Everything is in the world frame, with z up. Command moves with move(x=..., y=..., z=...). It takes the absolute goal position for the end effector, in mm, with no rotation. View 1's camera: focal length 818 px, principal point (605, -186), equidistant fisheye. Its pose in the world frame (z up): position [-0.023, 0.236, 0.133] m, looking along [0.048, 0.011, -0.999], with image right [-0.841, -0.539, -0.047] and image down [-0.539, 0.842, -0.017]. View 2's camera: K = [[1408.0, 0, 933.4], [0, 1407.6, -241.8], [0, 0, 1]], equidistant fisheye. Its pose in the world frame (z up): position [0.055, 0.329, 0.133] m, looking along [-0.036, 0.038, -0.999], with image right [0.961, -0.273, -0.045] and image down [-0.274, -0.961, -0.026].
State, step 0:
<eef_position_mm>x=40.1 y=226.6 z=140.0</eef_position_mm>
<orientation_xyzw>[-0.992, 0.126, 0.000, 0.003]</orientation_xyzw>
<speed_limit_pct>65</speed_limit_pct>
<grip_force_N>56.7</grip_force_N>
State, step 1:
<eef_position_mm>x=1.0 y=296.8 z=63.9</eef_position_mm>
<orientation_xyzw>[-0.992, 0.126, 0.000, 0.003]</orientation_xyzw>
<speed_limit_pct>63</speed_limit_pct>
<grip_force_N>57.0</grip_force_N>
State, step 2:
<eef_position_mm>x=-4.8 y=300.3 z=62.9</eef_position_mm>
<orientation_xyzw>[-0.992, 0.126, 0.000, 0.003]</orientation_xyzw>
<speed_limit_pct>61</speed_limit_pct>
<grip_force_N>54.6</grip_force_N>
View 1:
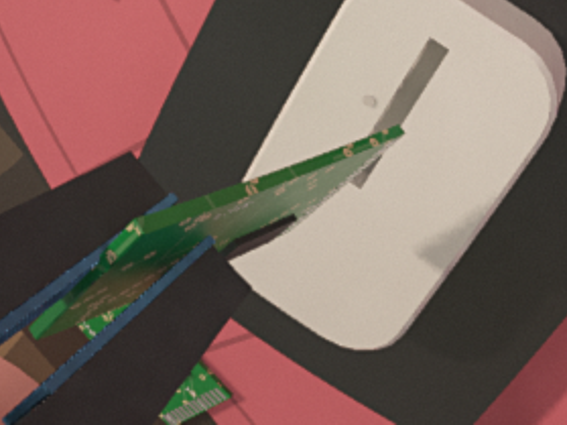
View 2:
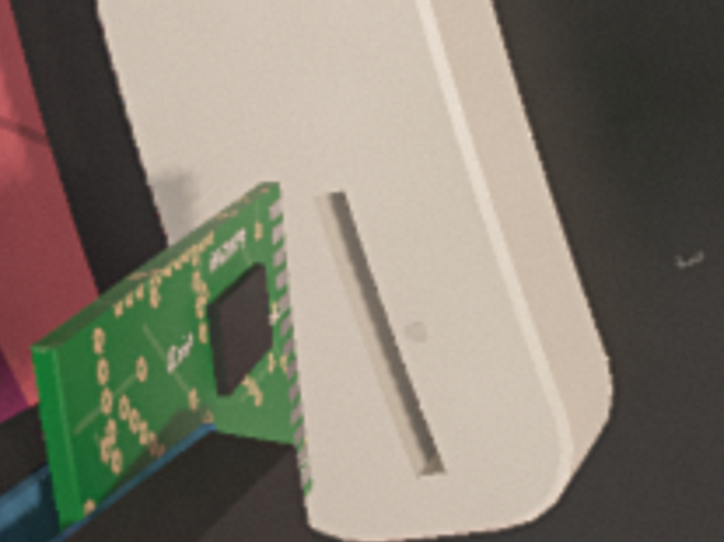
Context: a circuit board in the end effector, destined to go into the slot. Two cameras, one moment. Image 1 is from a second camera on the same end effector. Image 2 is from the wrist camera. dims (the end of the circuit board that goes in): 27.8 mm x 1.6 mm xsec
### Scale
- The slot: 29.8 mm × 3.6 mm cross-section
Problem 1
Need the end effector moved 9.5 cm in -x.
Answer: move(x=-99.8, y=300.3, z=62.9)
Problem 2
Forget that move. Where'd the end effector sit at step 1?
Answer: x=1.0 y=296.8 z=63.9
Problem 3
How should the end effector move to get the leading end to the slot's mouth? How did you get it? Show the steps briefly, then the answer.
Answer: Now at x=-4.8 y=300.3 z=62.9
Move by x=-0.3 y=-5.8 z=-15.6
x: -4.8 - 0.3 = -5.1
y: 300.3 - 5.8 = 294.5
z: 62.9 - 15.6 = 47.3
Final answer: move(x=-5.1, y=294.5, z=47.3)
